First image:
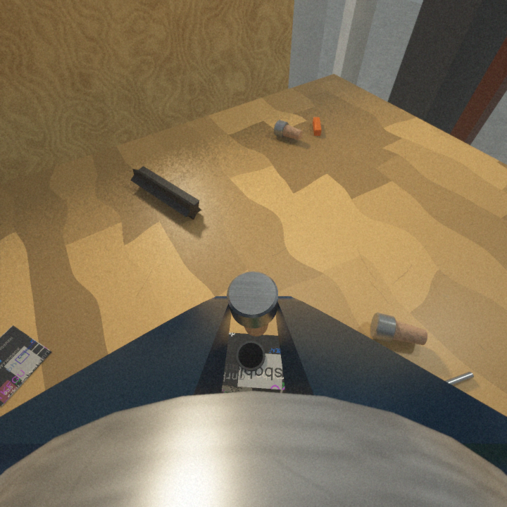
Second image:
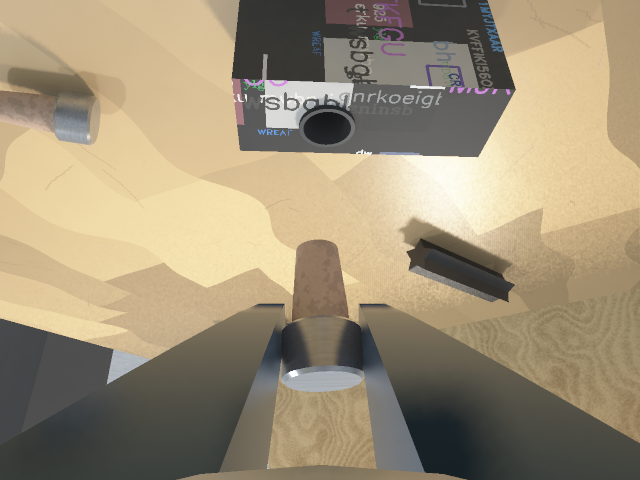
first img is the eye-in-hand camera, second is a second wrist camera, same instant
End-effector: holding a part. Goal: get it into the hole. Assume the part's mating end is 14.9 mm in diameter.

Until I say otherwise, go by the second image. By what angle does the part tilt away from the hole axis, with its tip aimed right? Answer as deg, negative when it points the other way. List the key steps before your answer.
Tip at [317, 250]
30 mm back along its center line: [322, 352]
If it were straight, that would be at [319, 353]
The difference has a component of 3.0 px right
At about 3.92 px/mm, that's 3.0 / 3.92 = 0.8 mm
Its tail end leans asin(0.8 / 30) = 2° that way, so its tip points left
=> -2

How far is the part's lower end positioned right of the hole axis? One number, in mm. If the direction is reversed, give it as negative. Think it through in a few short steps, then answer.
Tip at [317, 250], hole at [327, 129]
Gap along the axis ≈ 43.6 mm
Pushed straight in, it lands at [314, 134]
Its miss has a component of 12.8 px left
Scale that way ≈ 3.02 px/mm
Offset = 12.8 / 3.02 = 4.2 mm
=> -4.2

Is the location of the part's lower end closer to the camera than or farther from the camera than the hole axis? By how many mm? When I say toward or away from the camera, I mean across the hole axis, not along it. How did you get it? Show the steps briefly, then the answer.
The second image: tip at [317, 250], hole at [327, 129]
The first image: tip at [256, 324], hole at [250, 355]
Let g be the gap along the axis, d the offset away from the second image's camera, and s the offset to the right in the second image
s ≈ -4.2 mm
In the second image it looks 33.9 mm out along the axis: 0.74 g + 0.67 d + 0.01 s = 33.9
In the first image it looks 14.2 mm out along the axis: 0.28 g + 0.96 d + 0.09 s = 14.2
Solving: g = 43.6 mm, d = 2.5 mm
=> farther, 2.5 mm
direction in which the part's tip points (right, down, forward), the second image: [-0.05, -0.85, 0.53]
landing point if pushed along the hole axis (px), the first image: [257, 350]

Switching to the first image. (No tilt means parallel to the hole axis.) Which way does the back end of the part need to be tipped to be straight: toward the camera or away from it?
The back end needs to be tipped away from the camera.

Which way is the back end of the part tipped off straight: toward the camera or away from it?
The back end is tipped toward the camera.
